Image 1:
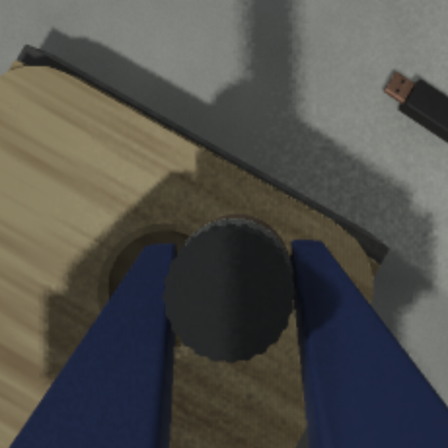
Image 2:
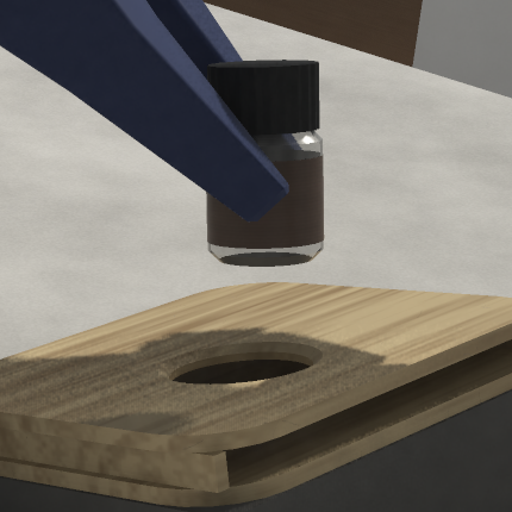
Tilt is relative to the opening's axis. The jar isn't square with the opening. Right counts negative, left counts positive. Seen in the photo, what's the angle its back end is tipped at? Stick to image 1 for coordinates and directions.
3°
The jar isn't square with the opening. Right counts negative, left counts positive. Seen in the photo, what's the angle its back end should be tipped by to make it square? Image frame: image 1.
-3°
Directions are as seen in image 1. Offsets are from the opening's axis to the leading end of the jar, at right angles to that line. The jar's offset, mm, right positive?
17.4 mm
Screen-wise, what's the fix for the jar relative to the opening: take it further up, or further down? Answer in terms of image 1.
Take it further down on the screen.
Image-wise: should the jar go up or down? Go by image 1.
Down
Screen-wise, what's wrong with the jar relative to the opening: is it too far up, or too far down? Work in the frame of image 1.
It's too far up on the screen.
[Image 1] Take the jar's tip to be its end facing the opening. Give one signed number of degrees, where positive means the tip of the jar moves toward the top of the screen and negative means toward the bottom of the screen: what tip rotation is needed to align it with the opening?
5
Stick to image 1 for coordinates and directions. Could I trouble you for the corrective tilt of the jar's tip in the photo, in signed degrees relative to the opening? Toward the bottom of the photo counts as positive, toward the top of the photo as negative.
-5°
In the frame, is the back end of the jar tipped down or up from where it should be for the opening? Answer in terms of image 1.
up
